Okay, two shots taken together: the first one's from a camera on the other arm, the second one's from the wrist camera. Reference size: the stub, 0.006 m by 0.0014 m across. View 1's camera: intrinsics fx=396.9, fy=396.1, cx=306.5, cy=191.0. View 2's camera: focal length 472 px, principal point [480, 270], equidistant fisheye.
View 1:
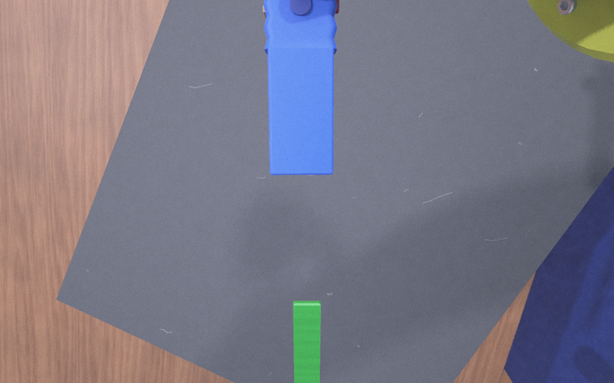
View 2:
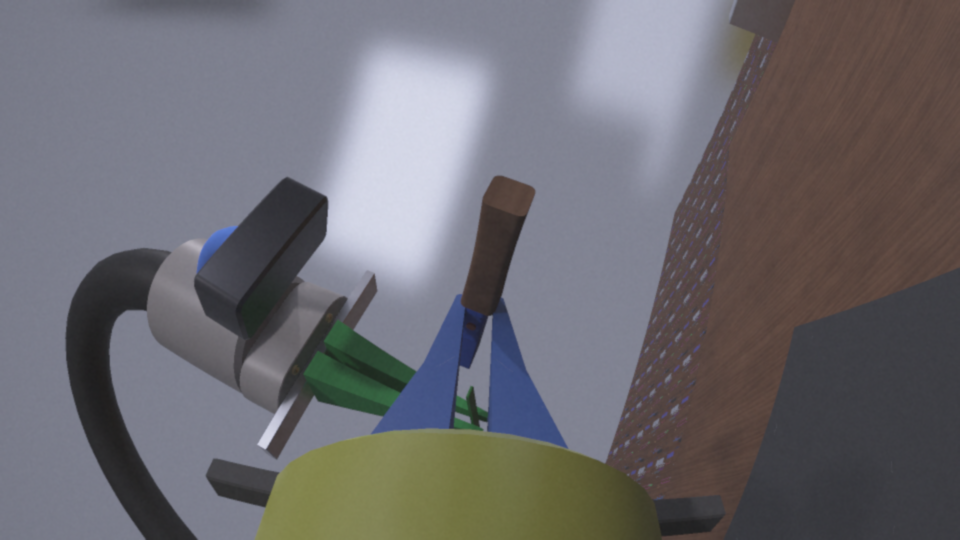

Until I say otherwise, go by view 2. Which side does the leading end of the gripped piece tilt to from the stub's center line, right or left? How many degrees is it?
Left, 12°

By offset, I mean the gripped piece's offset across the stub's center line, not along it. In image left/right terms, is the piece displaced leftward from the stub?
No

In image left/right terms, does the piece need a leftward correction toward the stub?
Yes

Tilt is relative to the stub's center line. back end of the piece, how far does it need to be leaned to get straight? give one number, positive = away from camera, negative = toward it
+6°

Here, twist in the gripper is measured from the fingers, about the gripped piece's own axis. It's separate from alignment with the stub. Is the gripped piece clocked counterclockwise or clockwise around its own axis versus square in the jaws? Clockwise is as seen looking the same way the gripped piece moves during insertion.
Clockwise
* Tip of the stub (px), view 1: [307, 302]
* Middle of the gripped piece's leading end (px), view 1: [301, 172]
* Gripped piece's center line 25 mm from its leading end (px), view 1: [300, 35]
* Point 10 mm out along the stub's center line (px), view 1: [307, 262]
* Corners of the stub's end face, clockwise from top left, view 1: [293, 300], [320, 300], [320, 304], [293, 304]
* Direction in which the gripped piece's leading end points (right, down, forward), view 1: [0.01, 0.99, 0.16]
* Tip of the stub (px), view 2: [469, 391]
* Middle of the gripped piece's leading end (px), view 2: [465, 354]
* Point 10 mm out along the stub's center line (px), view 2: [467, 380]
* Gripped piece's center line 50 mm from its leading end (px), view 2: [487, 275]
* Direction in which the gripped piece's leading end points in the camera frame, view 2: [-0.15, 0.61, 0.78]
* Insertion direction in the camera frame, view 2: [0.06, 0.67, 0.74]
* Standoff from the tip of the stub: 2.95 cm
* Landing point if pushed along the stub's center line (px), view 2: [471, 389]
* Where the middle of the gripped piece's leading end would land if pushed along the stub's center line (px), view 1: [302, 300]

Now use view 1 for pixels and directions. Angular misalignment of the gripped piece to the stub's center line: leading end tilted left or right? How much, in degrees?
0°

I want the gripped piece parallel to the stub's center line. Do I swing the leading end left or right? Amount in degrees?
0°
